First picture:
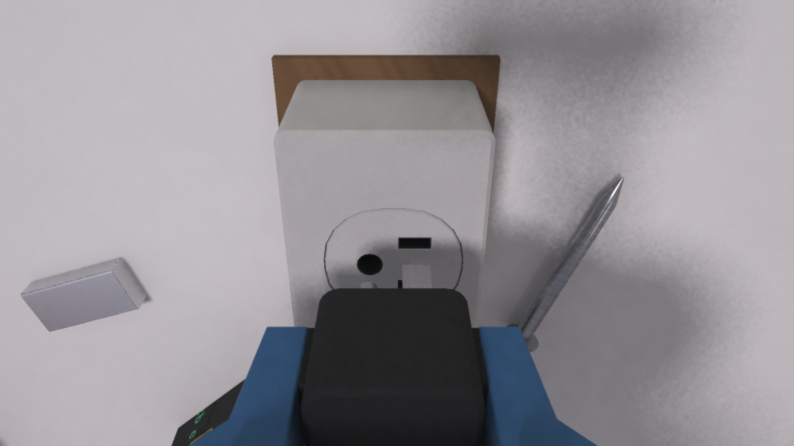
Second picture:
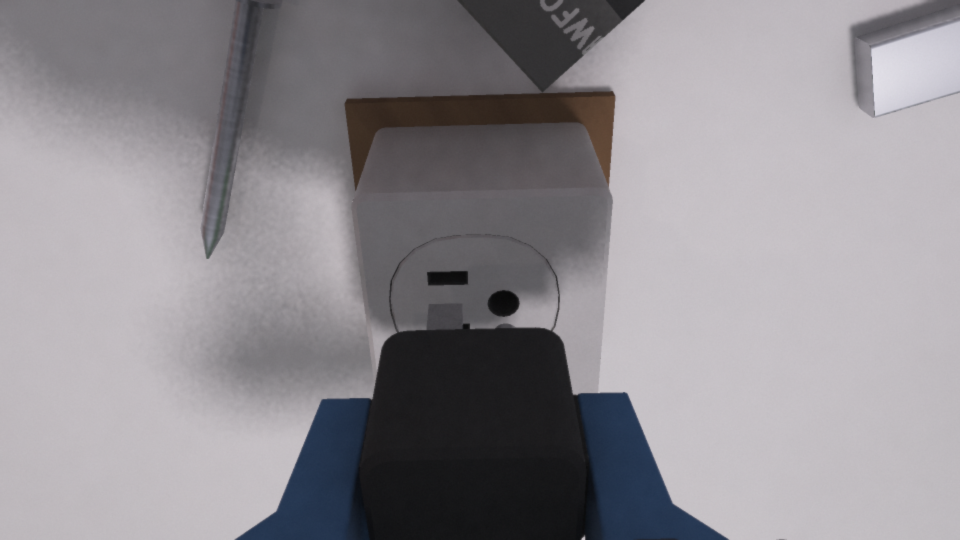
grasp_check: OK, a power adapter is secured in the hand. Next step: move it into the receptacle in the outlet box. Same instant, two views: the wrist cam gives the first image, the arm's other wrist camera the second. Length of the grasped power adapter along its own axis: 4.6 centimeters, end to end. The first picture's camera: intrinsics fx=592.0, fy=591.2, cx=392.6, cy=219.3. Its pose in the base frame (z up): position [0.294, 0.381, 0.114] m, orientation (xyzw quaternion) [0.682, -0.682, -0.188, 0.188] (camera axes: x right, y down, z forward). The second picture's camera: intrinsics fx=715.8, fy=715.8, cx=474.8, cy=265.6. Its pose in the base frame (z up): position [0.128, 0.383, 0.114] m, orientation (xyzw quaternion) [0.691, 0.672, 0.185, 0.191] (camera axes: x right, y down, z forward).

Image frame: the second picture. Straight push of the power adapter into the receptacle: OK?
Yes. It's lined up and straight, so guide it straight in.
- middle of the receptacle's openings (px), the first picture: (393, 264)
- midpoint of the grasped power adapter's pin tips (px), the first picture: (393, 288)
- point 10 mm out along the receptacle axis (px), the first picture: (393, 289)
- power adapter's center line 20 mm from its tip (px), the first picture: (393, 348)
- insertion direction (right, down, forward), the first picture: [0.00, -0.51, 0.86]
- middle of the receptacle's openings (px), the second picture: (474, 304)
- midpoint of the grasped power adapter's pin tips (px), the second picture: (474, 332)
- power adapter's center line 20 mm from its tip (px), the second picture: (474, 404)
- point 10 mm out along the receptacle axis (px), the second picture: (474, 333)
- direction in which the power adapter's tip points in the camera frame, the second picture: [0.00, -0.51, 0.86]
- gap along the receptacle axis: 0.0097 m
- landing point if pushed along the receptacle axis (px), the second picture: (474, 304)
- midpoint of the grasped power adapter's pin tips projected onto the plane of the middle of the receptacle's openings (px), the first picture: (393, 264)
